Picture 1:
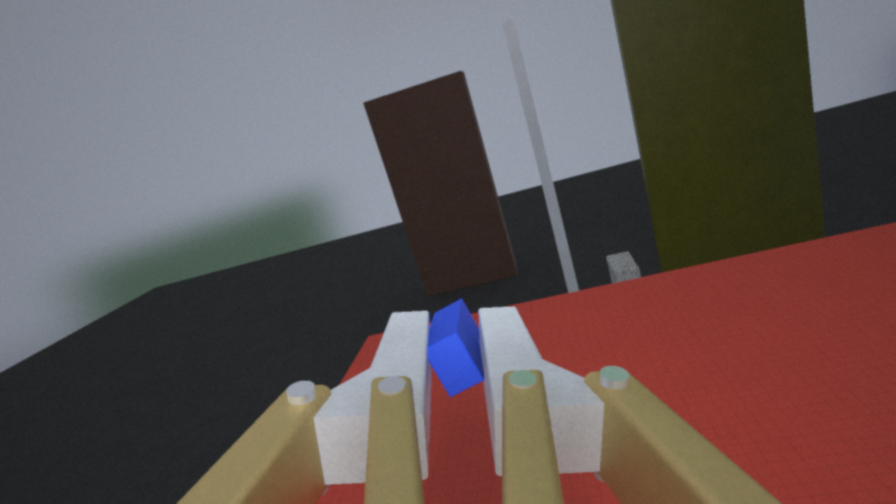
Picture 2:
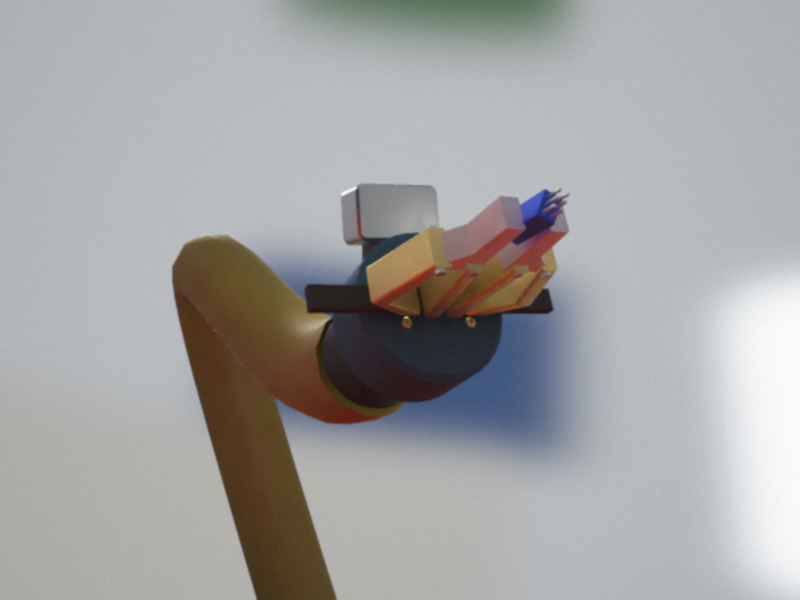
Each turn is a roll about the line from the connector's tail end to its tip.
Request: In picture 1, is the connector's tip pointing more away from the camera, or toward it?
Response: Away
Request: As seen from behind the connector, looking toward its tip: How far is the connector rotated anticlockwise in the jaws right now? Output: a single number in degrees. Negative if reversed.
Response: 27
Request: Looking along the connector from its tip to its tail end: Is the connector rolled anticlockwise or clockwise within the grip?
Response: Clockwise
